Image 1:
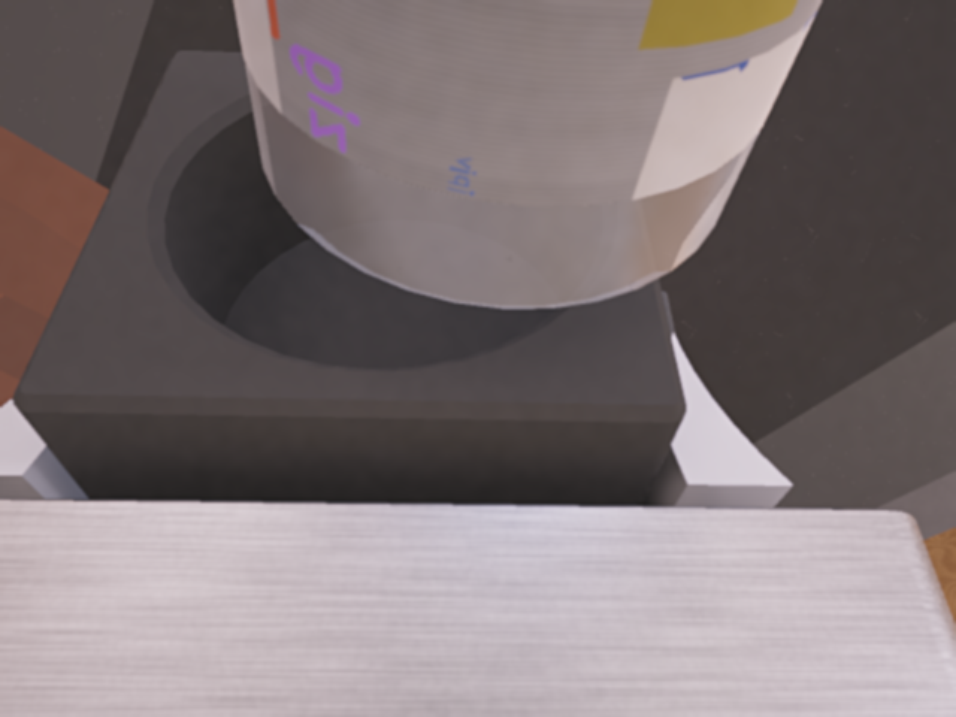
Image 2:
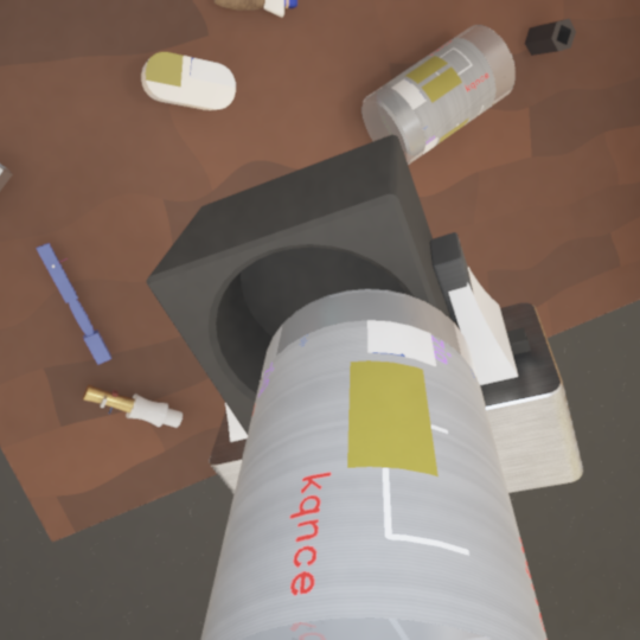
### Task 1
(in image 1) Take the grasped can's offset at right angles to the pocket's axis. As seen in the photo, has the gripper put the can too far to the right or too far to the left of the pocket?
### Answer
It has put it too far to the right.

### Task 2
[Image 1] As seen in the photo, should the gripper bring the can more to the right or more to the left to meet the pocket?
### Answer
It should bring it more to the left.

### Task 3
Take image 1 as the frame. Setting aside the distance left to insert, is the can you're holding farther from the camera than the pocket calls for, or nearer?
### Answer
Nearer

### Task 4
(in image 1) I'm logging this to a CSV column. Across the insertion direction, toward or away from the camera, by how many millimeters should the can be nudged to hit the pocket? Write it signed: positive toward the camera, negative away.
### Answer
-7.0

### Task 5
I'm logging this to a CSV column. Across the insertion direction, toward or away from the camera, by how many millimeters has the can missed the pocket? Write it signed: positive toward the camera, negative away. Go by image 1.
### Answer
7.0

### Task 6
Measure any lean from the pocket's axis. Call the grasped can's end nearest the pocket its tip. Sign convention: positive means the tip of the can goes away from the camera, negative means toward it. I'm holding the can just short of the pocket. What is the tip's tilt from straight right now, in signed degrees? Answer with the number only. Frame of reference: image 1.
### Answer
2

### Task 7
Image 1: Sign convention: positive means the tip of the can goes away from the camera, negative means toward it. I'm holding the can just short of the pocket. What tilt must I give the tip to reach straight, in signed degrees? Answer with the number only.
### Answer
-2

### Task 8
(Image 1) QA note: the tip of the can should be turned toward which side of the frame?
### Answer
Right

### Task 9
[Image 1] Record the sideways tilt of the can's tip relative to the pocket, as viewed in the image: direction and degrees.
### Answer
Left, 3°

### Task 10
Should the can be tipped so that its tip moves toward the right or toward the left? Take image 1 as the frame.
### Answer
Its tip should move toward the right.
